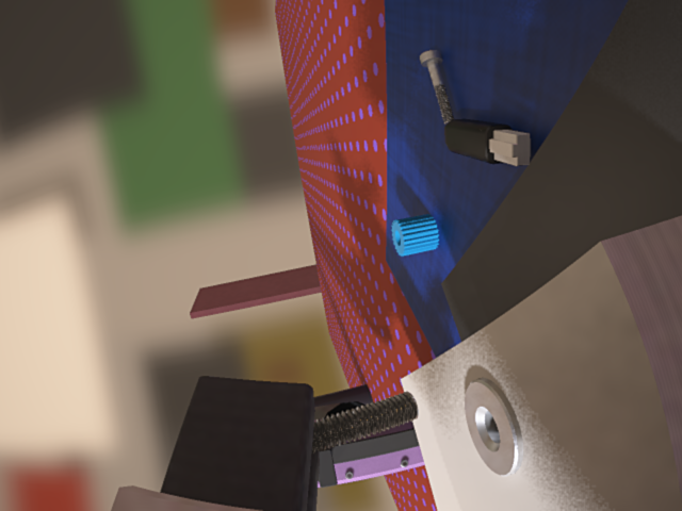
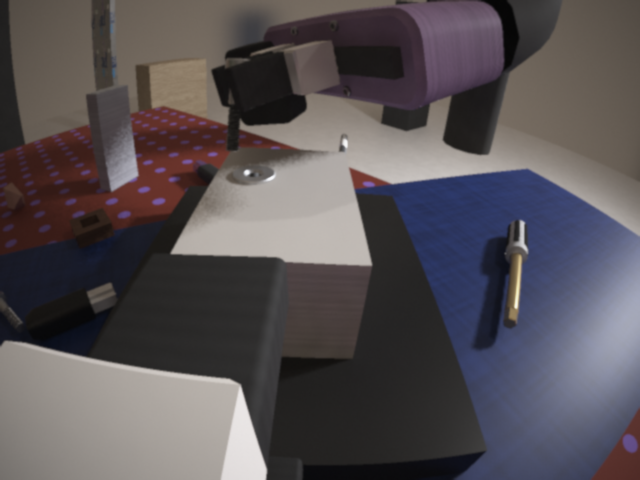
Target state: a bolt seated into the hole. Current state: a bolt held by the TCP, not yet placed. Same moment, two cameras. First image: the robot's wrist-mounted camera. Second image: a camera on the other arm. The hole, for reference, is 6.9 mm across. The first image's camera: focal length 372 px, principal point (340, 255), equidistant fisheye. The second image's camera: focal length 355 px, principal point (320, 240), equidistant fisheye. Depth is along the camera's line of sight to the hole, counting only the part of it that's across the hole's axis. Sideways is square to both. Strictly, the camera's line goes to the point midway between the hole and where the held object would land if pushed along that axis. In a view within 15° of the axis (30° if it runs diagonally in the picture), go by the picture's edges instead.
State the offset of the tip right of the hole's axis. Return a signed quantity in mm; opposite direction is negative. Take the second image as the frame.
-10

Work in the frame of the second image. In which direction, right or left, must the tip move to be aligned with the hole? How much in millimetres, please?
10 mm right

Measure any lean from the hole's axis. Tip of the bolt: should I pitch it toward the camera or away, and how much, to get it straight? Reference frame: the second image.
Away, 8°

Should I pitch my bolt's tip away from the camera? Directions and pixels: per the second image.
Yes.

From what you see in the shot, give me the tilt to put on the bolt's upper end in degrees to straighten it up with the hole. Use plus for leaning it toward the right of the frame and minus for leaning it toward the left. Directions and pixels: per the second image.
-4°

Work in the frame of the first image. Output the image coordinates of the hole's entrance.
(487, 429)

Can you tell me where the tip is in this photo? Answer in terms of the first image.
(411, 405)

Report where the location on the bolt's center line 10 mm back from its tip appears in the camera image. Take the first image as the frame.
(363, 421)

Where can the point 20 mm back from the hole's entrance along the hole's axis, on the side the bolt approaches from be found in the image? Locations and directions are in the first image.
(386, 464)

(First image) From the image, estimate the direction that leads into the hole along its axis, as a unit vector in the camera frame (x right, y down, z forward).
[0.97, -0.20, 0.15]

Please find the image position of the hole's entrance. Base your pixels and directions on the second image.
(253, 172)

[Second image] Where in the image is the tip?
(232, 150)

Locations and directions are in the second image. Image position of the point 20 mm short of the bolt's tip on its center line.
(235, 105)

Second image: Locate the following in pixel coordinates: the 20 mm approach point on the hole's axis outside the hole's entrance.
(253, 131)

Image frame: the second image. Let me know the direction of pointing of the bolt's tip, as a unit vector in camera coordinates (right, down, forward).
[-0.12, 0.90, 0.41]

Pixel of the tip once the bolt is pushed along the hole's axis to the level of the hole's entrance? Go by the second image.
(233, 175)

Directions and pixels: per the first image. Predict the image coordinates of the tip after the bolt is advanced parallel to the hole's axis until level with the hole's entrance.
(467, 386)

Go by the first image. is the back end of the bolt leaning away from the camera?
no

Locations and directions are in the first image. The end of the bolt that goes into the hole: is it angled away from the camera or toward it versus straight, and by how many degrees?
Away from the camera, 8°
